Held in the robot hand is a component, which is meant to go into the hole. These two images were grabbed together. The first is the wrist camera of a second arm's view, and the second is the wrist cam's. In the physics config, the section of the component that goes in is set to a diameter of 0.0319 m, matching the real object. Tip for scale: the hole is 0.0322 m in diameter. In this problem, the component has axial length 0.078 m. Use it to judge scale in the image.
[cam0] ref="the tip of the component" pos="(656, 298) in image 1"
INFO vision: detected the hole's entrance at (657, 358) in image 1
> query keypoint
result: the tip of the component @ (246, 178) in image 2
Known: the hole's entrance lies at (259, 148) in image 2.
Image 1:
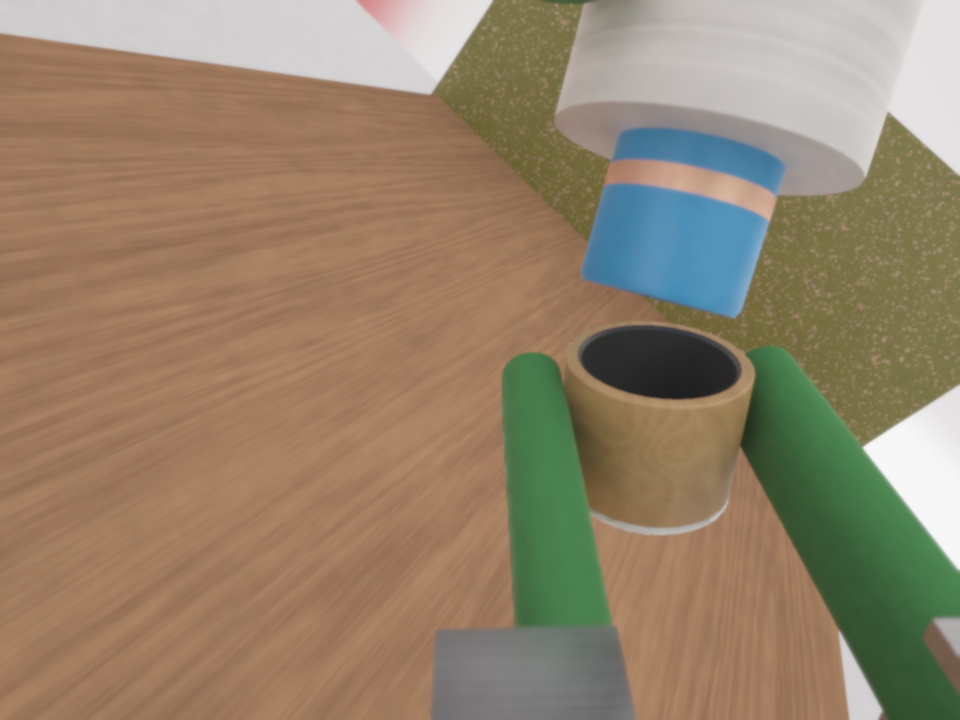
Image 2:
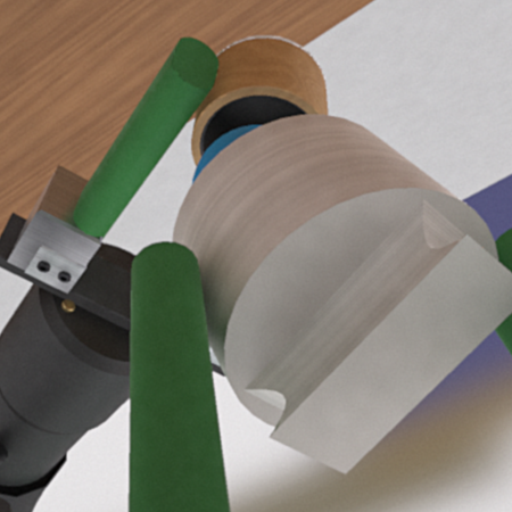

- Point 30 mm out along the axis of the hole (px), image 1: (675, 220)
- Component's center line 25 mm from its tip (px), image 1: (693, 173)
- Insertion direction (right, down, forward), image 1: [0.01, 0.88, 0.47]
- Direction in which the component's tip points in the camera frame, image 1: [-0.25, 0.96, 0.14]
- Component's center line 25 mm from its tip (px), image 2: (284, 223)
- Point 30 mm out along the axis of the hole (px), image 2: (255, 214)
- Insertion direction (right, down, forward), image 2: [0.12, -0.64, 0.76]
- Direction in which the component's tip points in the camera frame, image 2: [-0.27, -0.49, 0.83]
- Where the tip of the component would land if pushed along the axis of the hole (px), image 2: (249, 149)
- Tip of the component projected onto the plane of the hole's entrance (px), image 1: (648, 362)
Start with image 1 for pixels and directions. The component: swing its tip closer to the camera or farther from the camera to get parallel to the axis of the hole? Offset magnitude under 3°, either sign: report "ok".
Farther
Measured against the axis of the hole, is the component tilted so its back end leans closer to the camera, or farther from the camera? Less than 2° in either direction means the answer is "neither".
Farther
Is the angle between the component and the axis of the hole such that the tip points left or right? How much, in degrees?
9.0° left
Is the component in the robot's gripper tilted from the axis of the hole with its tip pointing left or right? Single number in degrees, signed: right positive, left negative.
-9.0
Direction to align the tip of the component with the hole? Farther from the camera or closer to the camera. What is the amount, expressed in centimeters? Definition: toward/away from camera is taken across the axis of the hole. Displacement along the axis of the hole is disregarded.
0.24 cm farther
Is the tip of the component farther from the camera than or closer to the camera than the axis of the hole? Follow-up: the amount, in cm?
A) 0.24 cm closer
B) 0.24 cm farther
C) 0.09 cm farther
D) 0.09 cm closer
A
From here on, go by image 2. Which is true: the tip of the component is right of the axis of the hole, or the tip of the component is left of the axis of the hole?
Left
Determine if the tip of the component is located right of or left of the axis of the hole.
Left
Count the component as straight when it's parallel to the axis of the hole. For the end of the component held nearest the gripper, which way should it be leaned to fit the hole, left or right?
left
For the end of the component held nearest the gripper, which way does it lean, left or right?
right
